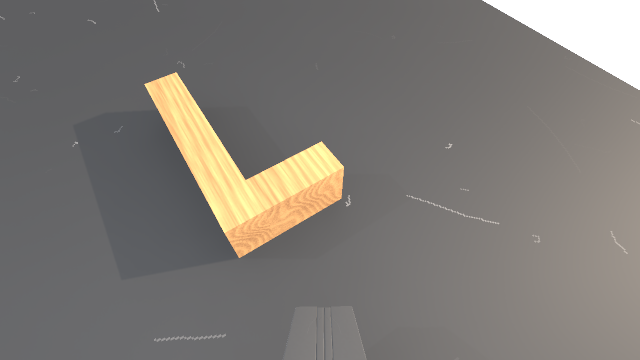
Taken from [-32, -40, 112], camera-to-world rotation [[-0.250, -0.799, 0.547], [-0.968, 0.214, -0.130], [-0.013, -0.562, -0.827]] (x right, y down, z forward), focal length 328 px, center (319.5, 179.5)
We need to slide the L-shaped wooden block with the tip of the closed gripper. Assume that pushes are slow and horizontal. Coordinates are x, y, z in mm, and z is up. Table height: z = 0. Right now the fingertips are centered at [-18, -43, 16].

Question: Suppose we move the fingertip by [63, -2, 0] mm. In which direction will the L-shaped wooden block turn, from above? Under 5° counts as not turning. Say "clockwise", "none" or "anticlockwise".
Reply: anticlockwise
